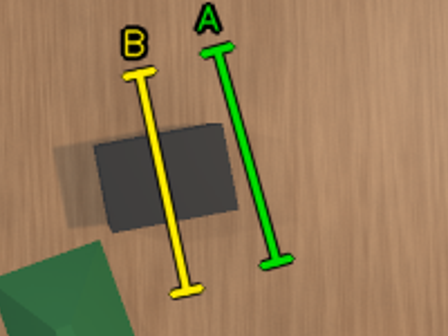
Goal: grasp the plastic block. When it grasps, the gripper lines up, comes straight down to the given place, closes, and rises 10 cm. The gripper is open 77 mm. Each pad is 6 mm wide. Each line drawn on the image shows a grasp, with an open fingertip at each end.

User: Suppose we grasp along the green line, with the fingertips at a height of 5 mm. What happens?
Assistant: The fingers miss it, and close on air.
